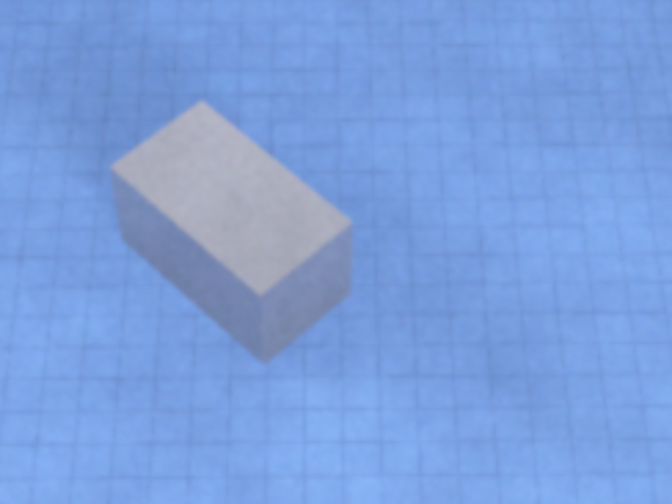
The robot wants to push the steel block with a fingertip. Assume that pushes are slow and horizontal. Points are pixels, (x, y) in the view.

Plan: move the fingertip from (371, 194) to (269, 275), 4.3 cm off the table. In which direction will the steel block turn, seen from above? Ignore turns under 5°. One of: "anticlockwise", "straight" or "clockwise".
clockwise
